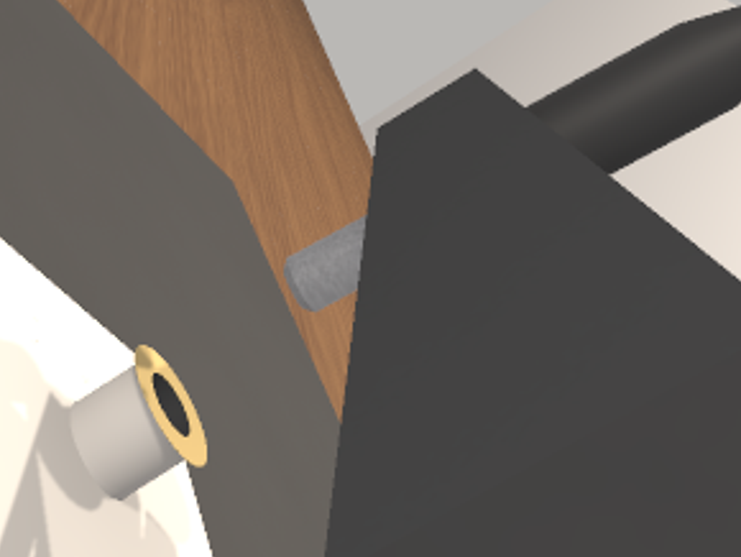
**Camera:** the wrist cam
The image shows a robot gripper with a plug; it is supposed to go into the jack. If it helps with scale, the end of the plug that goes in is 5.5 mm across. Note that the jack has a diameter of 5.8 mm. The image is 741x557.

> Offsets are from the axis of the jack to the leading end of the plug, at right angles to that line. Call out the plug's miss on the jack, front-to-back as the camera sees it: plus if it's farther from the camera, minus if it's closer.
+10.2 mm
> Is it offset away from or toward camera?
Away
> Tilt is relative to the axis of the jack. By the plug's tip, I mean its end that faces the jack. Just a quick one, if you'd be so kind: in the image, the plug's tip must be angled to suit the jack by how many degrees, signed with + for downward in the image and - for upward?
+4°
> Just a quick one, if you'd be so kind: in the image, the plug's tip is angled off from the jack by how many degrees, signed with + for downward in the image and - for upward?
-4°
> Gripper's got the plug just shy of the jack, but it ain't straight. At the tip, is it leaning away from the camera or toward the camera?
Toward
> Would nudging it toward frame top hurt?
Yes
